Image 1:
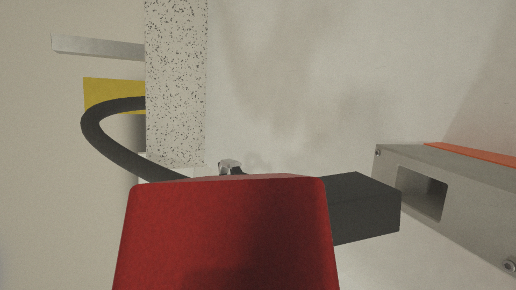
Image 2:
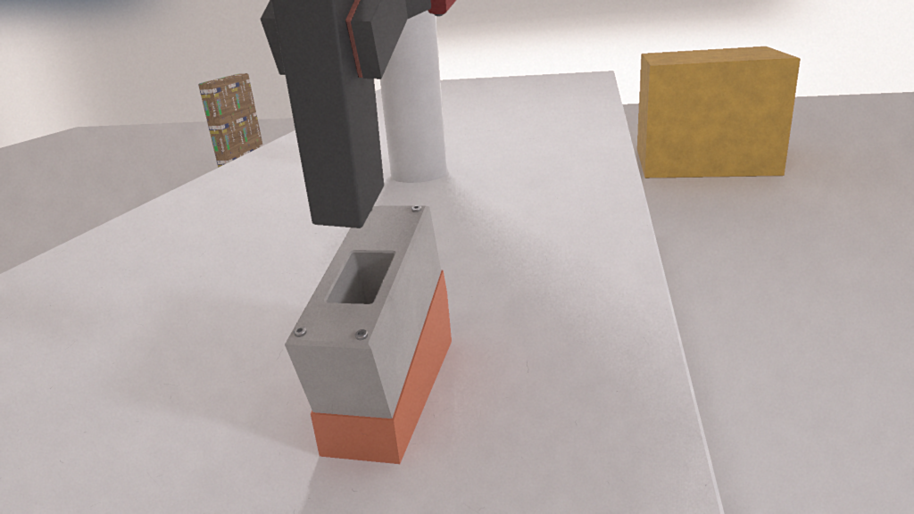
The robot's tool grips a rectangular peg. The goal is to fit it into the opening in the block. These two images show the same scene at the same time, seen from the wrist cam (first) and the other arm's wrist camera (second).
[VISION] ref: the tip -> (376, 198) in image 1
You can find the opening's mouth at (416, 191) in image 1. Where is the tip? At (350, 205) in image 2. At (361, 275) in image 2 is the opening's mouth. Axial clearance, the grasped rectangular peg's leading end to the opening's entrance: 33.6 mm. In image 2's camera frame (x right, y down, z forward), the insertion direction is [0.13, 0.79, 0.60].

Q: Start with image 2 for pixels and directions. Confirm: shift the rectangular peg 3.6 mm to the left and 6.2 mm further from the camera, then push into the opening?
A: No. That move goes the wrong way. Swing the rectangular peg's rear end 6.5° to the left, pivoting on its tip. Move the rectangular peg 3.6 mm to the left and 6.2 mm nearer to the camera. Then push it straight in.
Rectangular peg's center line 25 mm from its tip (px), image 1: (337, 205)
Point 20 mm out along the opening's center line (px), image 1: (388, 192)
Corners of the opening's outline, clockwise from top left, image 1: (397, 164), (447, 184), (438, 222), (391, 196)
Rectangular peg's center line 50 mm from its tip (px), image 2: (335, 94)
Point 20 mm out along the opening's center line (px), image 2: (351, 240)
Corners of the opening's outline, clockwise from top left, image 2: (351, 250), (394, 251), (372, 303), (324, 301)
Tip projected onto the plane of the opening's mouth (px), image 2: (366, 265)
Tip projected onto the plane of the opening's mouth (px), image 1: (425, 196)
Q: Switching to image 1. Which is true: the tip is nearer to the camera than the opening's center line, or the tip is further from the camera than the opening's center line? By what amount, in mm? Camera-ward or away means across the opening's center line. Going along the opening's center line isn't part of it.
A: Nearer, 6.4 mm
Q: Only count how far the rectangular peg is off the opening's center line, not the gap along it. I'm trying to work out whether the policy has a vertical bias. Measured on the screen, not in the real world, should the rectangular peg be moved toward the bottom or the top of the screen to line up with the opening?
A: Top
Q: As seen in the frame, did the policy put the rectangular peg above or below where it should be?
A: Below
